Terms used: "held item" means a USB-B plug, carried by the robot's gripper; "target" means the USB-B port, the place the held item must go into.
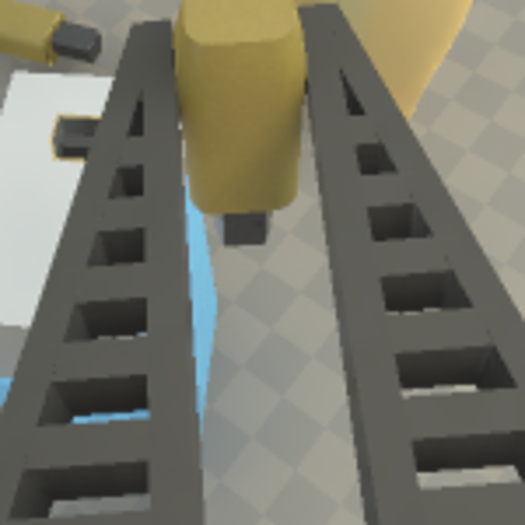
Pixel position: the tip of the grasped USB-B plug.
[242, 223]
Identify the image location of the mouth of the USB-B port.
[79, 138]
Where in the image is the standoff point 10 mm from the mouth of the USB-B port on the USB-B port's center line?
[67, 100]
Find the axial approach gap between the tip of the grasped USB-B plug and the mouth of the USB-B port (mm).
4 mm
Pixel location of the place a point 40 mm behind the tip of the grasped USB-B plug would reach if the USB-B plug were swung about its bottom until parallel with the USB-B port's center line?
[224, 39]
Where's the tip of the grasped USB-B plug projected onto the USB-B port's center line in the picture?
[75, 124]
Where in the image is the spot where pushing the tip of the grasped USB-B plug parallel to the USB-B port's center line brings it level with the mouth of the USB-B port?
[244, 236]
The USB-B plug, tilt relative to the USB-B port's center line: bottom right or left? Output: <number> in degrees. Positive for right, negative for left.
-2
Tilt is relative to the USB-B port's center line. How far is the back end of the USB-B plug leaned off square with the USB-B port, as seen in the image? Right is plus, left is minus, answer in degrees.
2°
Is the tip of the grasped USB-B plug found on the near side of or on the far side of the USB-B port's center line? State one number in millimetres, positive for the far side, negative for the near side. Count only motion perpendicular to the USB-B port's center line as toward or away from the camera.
-23
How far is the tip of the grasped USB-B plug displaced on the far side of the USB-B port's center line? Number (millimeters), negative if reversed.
-23
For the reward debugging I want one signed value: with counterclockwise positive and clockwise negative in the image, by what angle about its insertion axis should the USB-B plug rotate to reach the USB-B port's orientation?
-11°
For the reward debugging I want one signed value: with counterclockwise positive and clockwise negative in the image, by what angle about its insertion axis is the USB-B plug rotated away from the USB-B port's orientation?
11°
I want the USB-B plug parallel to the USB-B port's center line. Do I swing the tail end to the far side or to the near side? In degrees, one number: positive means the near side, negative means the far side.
+1
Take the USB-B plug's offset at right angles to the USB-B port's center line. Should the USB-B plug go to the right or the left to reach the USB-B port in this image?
The left
